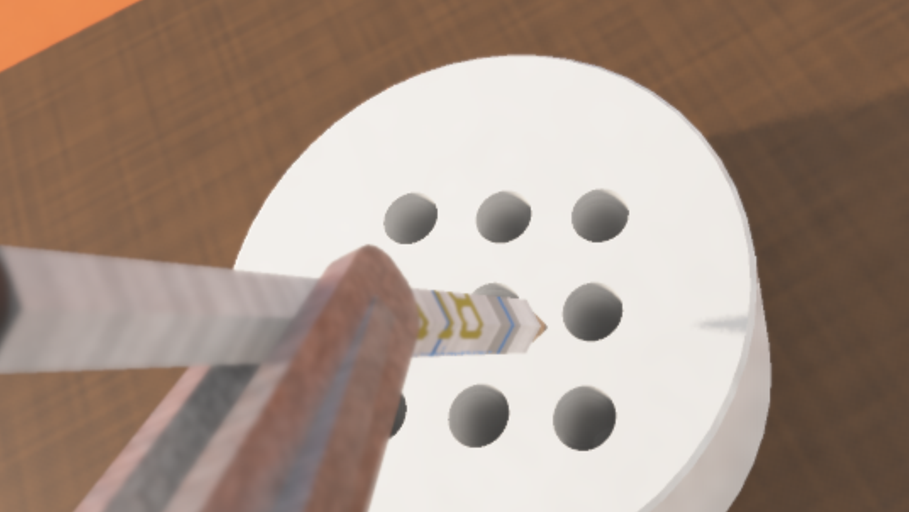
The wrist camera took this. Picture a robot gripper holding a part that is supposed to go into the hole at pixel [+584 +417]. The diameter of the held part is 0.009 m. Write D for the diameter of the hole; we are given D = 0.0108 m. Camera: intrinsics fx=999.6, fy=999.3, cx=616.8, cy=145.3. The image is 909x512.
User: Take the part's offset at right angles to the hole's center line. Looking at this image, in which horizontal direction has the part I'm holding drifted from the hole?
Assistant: To the left.

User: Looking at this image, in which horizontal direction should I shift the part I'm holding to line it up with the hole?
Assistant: To the right.

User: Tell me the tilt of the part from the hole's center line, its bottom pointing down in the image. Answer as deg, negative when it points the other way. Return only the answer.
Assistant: -16.6

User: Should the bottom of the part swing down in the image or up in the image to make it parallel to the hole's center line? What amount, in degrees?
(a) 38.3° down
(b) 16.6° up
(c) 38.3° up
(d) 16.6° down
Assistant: d

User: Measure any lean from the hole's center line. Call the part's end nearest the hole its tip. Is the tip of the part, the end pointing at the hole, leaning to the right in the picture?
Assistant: Yes

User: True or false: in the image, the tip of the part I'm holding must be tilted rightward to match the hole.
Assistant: False

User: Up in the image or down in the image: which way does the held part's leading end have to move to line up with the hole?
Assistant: down
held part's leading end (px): (544, 327)
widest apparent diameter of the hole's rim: 66 px
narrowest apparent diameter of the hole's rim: 62 px
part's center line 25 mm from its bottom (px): (482, 325)
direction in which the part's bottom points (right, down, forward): [0.28, 0.18, 0.94]
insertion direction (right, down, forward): [0.18, 0.47, 0.87]
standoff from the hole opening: 1.2 cm
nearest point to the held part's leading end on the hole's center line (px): (568, 400)
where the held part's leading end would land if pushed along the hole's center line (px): (561, 348)
